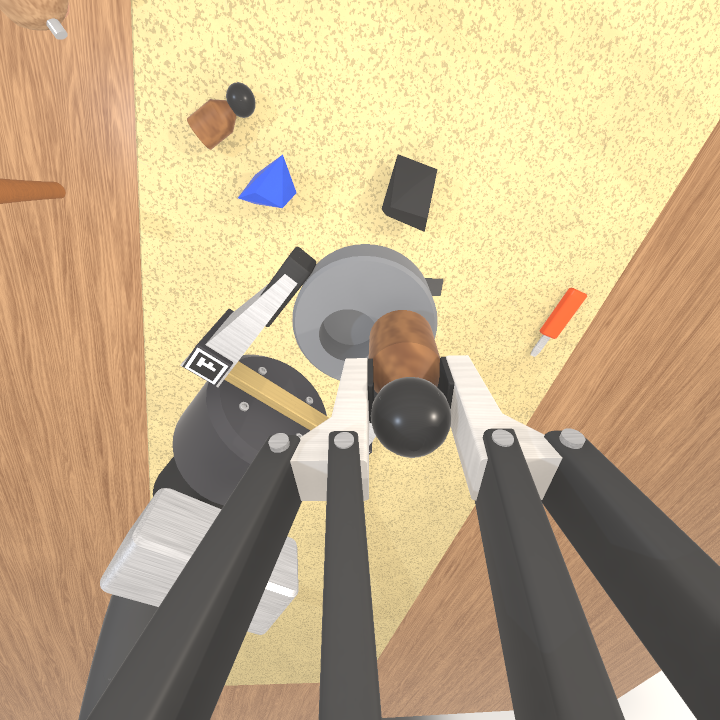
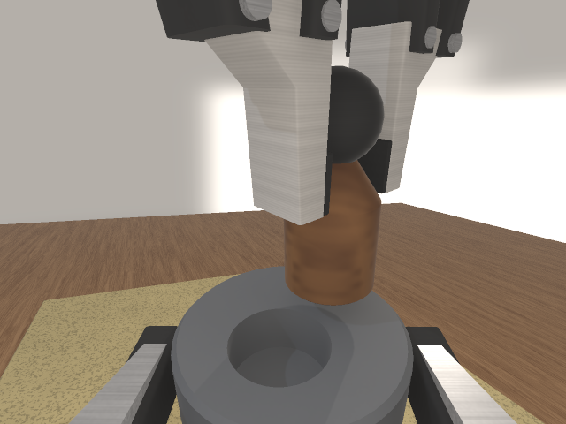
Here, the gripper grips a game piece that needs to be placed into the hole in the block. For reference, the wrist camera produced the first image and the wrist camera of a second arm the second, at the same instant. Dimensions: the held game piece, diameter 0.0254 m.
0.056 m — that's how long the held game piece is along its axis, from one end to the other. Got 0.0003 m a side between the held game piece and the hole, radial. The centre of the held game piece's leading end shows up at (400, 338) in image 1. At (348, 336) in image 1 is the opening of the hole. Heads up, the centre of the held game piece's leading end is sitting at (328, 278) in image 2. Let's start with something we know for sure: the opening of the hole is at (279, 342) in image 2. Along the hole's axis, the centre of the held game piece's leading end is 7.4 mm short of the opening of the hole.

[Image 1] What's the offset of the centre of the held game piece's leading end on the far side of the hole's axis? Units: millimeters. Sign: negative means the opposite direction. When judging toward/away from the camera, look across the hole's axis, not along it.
-4
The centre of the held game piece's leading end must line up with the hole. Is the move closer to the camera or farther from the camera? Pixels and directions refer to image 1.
Farther
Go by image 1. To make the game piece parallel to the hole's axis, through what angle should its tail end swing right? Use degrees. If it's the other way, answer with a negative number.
1
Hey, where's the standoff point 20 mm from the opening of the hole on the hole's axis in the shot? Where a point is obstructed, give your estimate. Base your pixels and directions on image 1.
(345, 363)
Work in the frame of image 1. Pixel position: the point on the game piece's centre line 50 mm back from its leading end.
(411, 428)
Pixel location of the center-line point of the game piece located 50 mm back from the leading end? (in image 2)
(335, 96)
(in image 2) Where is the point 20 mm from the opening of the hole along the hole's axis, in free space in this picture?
(278, 273)
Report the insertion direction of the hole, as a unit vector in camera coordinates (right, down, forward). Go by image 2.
[0.01, 0.93, 0.37]
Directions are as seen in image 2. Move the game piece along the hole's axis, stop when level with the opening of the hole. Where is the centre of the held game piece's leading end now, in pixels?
(327, 300)
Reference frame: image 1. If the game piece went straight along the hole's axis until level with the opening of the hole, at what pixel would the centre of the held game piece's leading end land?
(399, 329)
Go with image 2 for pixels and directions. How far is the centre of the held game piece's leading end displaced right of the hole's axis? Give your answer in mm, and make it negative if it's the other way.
13
